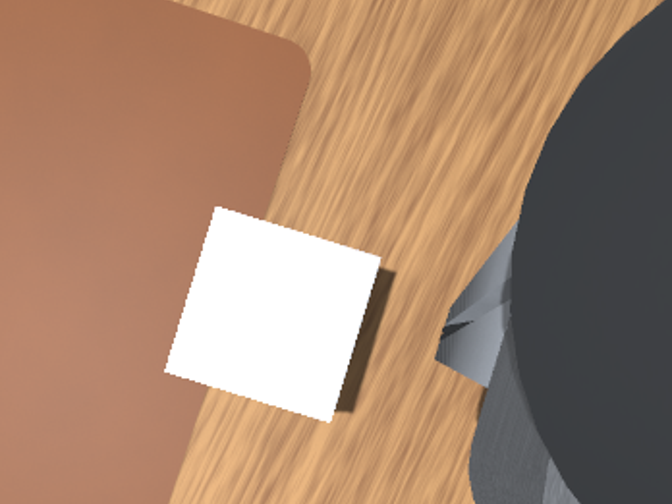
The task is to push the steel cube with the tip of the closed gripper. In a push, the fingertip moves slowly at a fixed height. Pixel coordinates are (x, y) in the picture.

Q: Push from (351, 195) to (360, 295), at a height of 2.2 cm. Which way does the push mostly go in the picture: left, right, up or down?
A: down

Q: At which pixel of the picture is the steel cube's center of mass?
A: (268, 319)

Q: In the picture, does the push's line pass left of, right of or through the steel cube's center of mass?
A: Right of it

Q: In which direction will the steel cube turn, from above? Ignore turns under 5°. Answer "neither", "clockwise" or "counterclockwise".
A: clockwise
